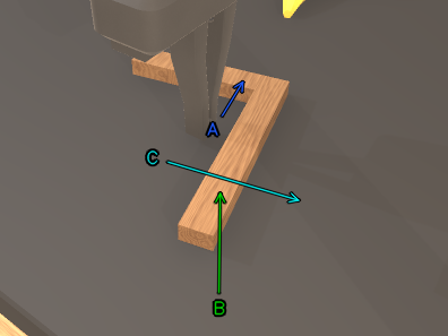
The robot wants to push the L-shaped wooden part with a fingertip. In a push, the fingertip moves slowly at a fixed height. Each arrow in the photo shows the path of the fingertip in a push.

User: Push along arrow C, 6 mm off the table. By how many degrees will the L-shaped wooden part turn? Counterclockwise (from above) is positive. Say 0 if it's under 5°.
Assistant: 33
